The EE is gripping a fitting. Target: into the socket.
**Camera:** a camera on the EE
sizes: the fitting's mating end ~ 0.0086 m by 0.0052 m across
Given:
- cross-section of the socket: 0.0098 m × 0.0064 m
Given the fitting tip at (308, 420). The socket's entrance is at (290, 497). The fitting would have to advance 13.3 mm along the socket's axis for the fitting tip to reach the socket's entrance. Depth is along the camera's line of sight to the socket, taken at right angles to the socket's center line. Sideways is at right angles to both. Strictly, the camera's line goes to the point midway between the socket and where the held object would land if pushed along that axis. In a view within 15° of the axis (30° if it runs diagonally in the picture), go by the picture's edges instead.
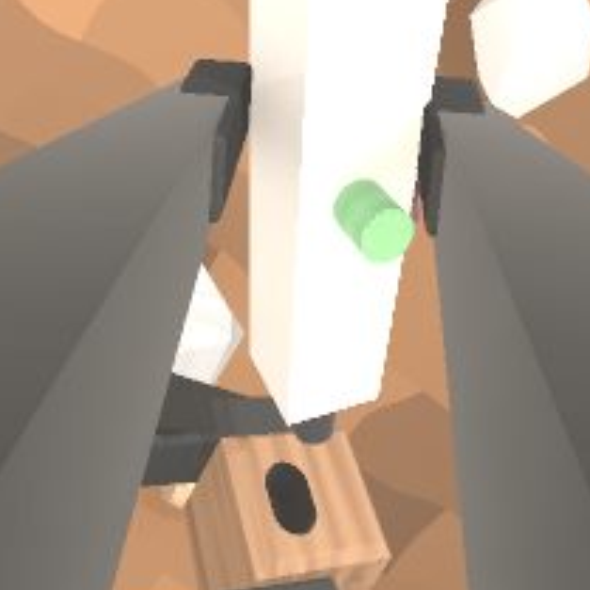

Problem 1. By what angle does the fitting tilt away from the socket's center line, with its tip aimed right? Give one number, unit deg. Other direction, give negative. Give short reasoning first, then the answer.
Tip at (308, 420)
50 mm back along its center line: (339, 42)
If it were straight, that would be at (494, 104)
The difference has a component of 165.5 px left
At about 8.86 px/mm, that's 165.5 / 8.86 = 18.7 mm
Its rear end leans asin(18.7 / 50) = 22° that way, so its tip points right
Answer: 22
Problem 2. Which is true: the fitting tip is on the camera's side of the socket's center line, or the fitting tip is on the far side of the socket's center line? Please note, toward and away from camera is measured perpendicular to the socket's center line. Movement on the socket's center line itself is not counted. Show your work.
Tip at (308, 420), socket at (290, 497)
Gap along the axis ≈ 13.3 mm
Pushed straight in, it lands at (266, 491)
Its miss has a component of 10.3 px towards the camera
Scale that way ≈ 6.66 px/mm
Offset = 10.3 / 6.66 = 1.5 mm
Answer: camera's side
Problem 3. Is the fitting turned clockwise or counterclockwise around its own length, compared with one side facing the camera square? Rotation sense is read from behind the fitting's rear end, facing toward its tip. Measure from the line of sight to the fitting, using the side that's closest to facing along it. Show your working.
Across its tip, its midline runs from (290, 426) to (326, 415)
Square to the camera, that would run from (288, 419) to (327, 421)
So it's rolled about 26° counterclockwise
Answer: counterclockwise
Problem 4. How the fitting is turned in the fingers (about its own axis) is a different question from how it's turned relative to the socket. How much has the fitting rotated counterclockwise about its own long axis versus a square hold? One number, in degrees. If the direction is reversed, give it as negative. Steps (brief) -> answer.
Across its tip, its midline runs from (290, 426) to (326, 415)
Square in the fingers, that would run from (288, 419) to (327, 421)
So it's rolled about 26° counterclockwise
Answer: 26
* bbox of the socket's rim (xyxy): [264, 462, 317, 535]
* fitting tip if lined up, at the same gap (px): (332, 427)
